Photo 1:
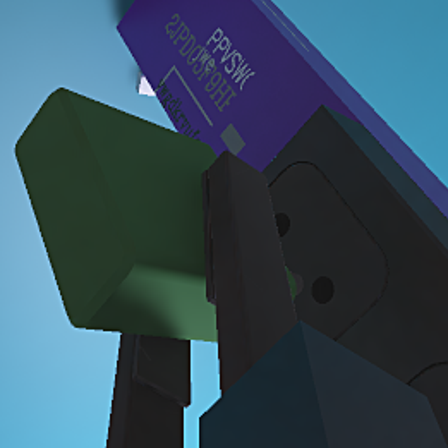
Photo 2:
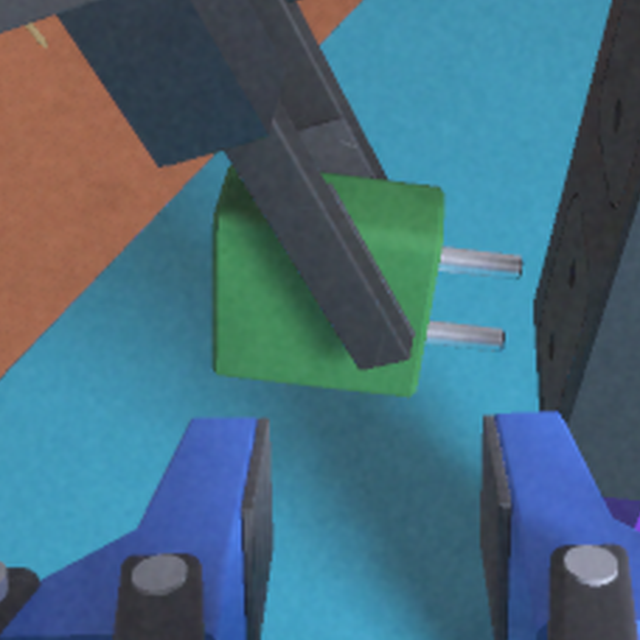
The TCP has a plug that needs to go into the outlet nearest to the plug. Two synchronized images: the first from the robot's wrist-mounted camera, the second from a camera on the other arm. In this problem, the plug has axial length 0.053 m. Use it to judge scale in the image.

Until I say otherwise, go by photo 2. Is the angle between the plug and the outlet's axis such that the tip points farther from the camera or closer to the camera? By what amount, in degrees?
0°
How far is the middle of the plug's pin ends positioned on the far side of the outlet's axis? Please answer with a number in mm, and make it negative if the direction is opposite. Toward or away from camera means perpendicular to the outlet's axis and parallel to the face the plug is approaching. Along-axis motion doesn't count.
-0.1
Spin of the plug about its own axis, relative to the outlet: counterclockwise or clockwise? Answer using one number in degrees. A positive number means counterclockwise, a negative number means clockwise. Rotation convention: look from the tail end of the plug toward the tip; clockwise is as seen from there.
0
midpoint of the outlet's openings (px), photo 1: (300, 256)
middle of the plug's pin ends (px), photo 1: (273, 249)
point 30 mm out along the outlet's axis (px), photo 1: (204, 231)
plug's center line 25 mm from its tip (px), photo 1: (189, 227)
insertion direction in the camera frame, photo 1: [0.70, 0.25, 0.66]
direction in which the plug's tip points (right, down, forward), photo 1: [0.70, 0.26, 0.66]
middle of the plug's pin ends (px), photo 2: (512, 305)
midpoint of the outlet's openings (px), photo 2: (561, 311)
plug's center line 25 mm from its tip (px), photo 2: (375, 289)
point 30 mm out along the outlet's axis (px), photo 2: (398, 292)
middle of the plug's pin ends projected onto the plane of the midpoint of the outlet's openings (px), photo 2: (561, 311)
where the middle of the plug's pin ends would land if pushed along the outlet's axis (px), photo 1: (300, 256)
